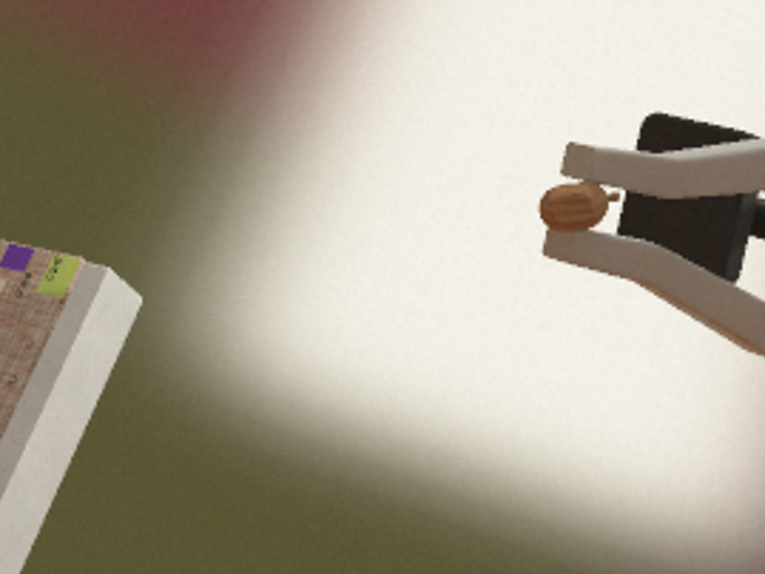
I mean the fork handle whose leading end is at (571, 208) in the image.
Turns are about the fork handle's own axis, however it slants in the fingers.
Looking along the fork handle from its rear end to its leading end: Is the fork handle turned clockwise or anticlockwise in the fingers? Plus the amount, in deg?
clockwise, 18.3°
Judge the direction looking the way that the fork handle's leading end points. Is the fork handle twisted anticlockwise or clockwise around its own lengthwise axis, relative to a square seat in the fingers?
clockwise
